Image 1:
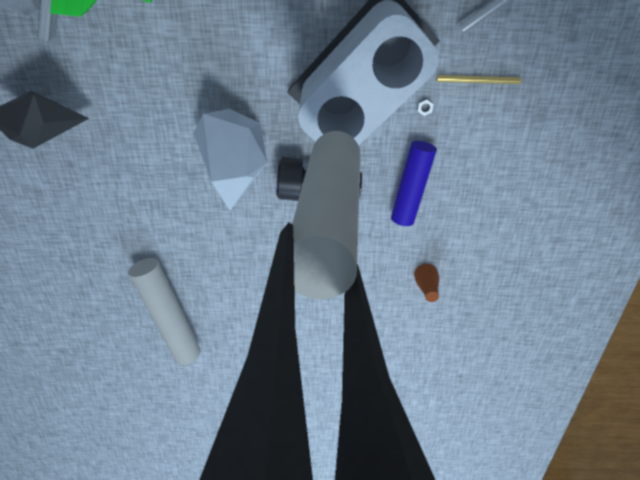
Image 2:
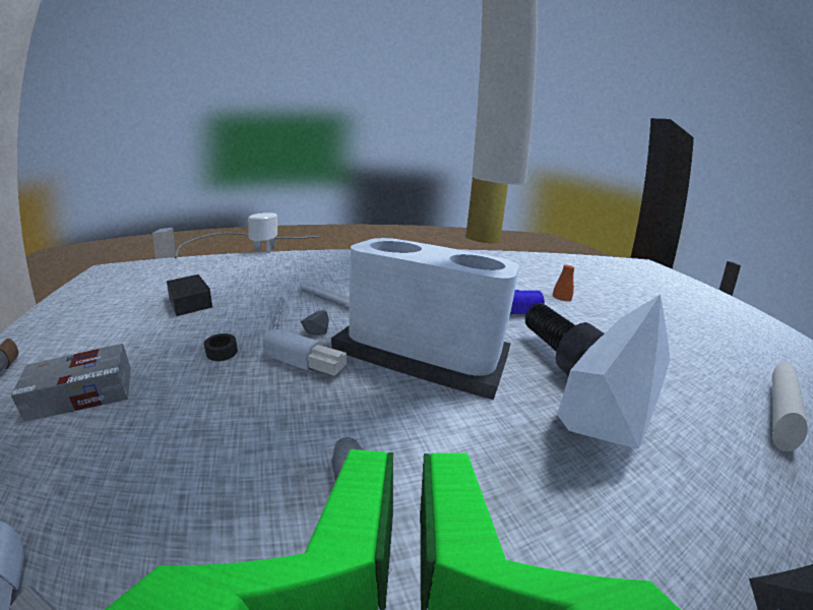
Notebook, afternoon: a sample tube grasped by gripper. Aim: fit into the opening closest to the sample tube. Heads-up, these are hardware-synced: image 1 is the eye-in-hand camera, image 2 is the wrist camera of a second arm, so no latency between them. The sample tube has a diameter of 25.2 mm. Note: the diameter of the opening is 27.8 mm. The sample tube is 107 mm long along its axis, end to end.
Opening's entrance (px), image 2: x=477, y=261
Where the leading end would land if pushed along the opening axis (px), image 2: x=487, y=263
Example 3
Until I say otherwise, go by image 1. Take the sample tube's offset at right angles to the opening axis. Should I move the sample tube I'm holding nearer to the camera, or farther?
I should move it nearer.
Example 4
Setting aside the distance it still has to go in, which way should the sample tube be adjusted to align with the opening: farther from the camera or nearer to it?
Nearer
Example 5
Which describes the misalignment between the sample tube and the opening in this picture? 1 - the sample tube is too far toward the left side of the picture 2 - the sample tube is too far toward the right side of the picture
1
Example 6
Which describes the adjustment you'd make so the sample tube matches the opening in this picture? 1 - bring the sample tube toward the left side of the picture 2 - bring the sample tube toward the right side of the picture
2
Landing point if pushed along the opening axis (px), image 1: x=335, y=125
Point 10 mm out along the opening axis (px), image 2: x=480, y=241
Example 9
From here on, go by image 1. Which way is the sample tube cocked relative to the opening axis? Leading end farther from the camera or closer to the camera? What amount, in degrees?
3 degrees farther
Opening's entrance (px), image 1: x=340, y=119
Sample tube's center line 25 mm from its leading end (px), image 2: x=503, y=128
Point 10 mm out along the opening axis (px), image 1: x=341, y=126
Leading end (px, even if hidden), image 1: x=336, y=154
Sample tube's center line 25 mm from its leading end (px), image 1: x=333, y=172
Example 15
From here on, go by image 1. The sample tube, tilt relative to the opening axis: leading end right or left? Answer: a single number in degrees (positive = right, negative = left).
4
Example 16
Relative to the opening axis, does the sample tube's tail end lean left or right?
Left
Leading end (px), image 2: x=498, y=180
